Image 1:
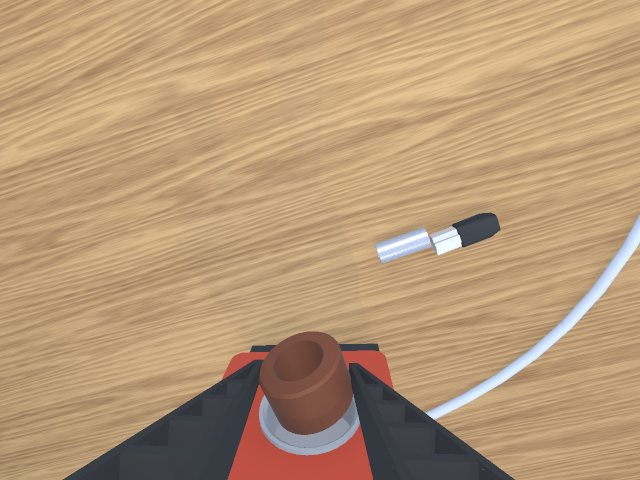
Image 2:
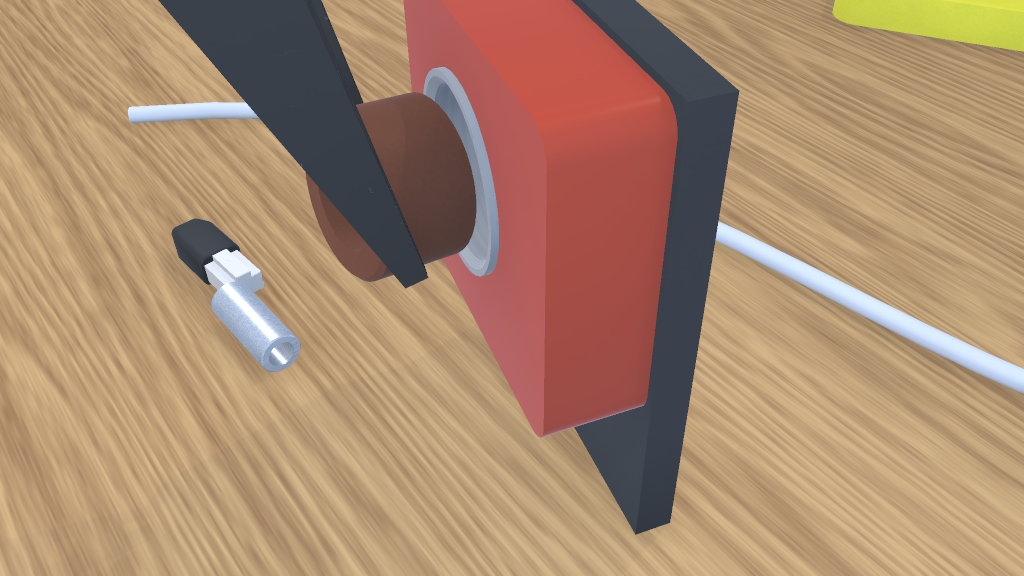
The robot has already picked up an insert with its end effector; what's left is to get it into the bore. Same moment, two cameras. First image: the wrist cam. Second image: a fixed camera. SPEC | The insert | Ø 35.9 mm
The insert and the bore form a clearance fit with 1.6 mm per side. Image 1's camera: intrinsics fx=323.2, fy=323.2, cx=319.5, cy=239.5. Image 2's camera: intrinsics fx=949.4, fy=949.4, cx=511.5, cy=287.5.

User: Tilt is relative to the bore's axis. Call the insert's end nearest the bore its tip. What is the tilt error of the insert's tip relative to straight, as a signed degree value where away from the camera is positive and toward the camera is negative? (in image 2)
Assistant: +16°

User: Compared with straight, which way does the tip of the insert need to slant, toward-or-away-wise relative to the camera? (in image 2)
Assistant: Toward the camera

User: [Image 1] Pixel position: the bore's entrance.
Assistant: (310, 404)

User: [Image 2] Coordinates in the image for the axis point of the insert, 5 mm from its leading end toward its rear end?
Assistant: (409, 180)

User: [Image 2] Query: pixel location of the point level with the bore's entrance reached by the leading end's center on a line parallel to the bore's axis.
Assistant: (452, 170)

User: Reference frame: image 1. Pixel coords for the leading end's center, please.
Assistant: (314, 395)

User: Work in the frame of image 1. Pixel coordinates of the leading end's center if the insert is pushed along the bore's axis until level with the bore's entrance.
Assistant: (314, 404)

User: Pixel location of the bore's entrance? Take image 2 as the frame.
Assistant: (454, 174)

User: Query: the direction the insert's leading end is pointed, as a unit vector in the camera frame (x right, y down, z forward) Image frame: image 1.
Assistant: [0.30, 0.88, 0.38]

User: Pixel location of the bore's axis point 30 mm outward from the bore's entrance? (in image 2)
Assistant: (318, 205)

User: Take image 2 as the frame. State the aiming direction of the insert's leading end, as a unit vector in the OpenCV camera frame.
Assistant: [0.81, -0.30, 0.51]

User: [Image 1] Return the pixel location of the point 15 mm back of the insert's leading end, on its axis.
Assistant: (303, 370)

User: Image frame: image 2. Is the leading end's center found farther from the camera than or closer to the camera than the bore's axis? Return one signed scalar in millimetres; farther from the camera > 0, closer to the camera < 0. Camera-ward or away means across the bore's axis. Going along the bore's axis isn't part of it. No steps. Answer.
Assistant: 1.4

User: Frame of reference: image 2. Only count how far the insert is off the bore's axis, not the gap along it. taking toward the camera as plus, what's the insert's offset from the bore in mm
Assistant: -1.4 mm

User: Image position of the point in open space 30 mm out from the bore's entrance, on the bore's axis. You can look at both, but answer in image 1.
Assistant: (306, 346)

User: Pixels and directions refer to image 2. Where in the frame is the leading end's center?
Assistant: (429, 175)

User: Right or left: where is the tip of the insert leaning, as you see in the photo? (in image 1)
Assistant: right

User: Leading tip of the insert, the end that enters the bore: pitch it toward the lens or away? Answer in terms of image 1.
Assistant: Toward the lens

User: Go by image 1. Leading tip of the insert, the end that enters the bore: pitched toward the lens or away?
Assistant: Away
